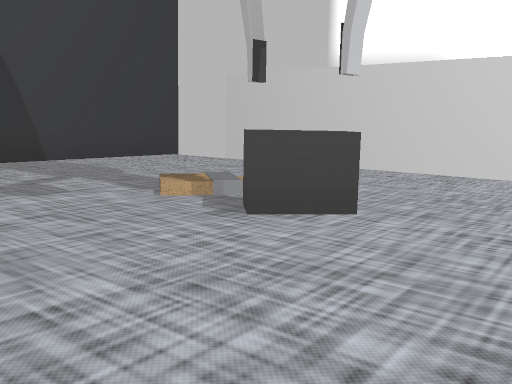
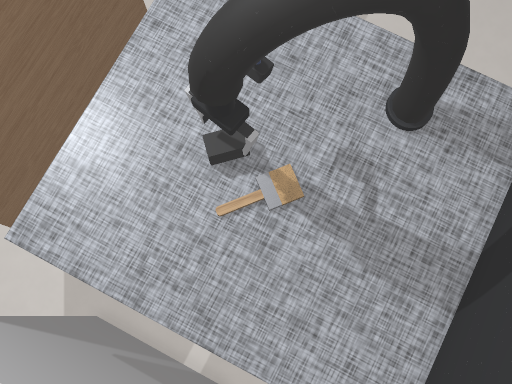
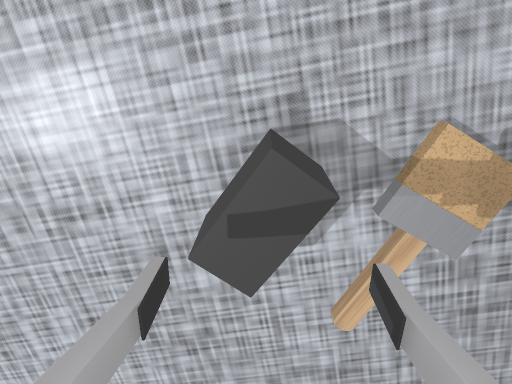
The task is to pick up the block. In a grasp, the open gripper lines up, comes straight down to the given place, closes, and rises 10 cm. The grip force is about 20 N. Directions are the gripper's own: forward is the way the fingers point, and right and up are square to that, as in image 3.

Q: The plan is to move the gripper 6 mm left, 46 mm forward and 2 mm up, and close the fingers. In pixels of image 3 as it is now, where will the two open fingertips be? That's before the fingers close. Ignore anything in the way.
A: (180, 219) and (335, 224)

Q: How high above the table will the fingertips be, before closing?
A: 50 mm

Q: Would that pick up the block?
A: Yes
